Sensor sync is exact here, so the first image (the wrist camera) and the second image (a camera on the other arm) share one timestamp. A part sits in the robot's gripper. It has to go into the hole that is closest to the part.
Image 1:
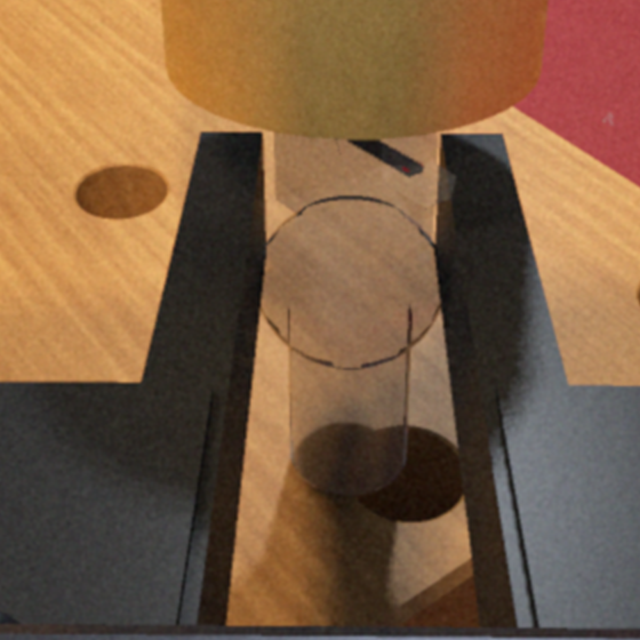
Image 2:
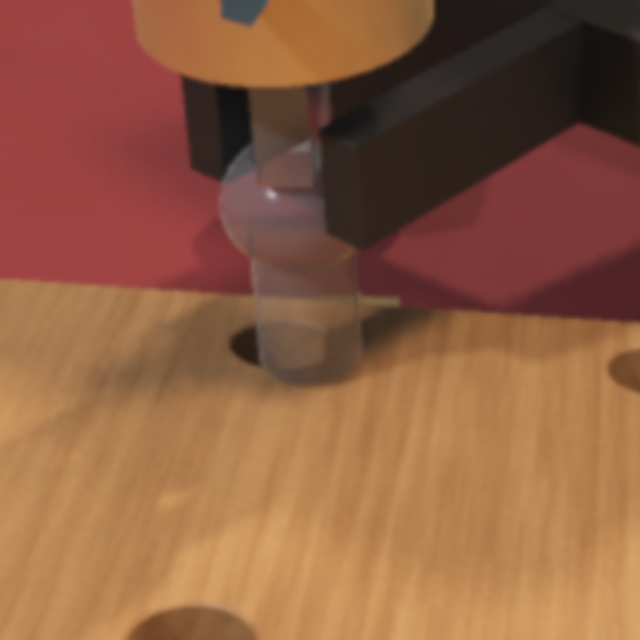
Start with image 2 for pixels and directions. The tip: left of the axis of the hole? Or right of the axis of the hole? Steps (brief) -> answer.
Tip at (311, 357), hole at (282, 343)
Gap along the axis ≈ 1.0 mm
Pushed straight in, it lands at (311, 364)
Its miss has a component of 29.0 px right
Scale that way ≈ 7.33 px/mm
Offset = 29.0 / 7.33 = 4.0 mm
Final answer: Right
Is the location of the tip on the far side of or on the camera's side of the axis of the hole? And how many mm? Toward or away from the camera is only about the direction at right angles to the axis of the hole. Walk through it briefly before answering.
Image 2: tip at (311, 357), hole at (282, 343)
Image 1: tip at (348, 456), hole at (407, 472)
Let g be the gap along the axis, d the offset away from image 2's camera, and s the offset to the right in image 2
s ≈ 4.0 mm
In image 2 it looks -2.0 mm out along the axis: 0.88 g + 0.48 d = -2.0
In image 1 it looks 1.1 mm out along the axis: 0.65 g - 0.47 d - 0.6 s = 1.1
Solving: g = 1.0 mm, d = -6.0 mm
Final answer: Camera's side, 6.0 mm
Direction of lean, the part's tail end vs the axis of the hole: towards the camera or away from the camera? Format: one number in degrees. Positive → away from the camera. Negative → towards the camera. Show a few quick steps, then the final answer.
Tip at (311, 357)
50 mm back along its center line: (285, 25)
If it were straight, that would be at (315, 7)
The difference has a component of 15.0 px towards the camera
At about 2.72 px/mm, that's 15.0 / 2.72 = 5.5 mm
Its tail end leans asin(5.5 / 50) = 6° that way, so its tip points away from the camera
Final answer: -6
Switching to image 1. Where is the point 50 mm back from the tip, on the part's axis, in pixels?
(352, 66)
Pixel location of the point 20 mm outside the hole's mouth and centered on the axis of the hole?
(419, 350)
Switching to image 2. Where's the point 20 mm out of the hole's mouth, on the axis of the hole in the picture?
(283, 211)
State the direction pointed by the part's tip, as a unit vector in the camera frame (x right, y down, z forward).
[0.03, 0.84, 0.53]
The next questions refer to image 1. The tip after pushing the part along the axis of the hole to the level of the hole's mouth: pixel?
(348, 461)
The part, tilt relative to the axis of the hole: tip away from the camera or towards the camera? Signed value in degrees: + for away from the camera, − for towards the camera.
-7
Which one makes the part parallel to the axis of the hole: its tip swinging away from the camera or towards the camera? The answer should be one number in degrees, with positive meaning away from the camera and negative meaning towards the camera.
7
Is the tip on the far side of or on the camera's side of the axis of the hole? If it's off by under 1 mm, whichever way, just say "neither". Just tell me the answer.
neither
